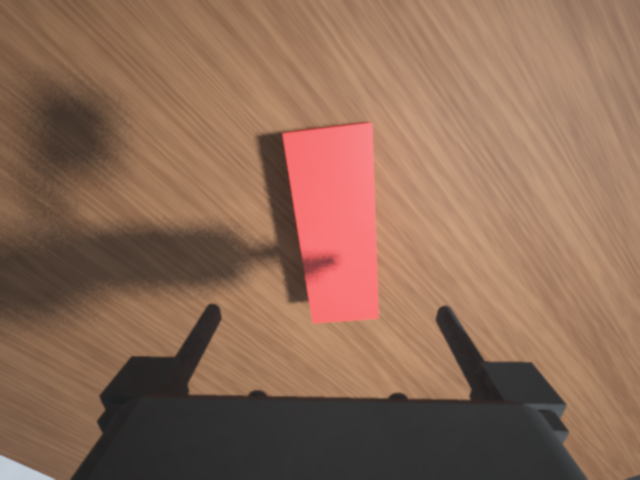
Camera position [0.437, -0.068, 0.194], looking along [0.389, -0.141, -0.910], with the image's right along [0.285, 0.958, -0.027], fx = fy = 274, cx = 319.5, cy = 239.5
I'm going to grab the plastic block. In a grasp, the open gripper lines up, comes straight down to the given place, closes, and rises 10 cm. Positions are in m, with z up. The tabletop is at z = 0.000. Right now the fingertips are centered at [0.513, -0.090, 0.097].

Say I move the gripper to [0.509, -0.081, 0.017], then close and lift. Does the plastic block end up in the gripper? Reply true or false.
true
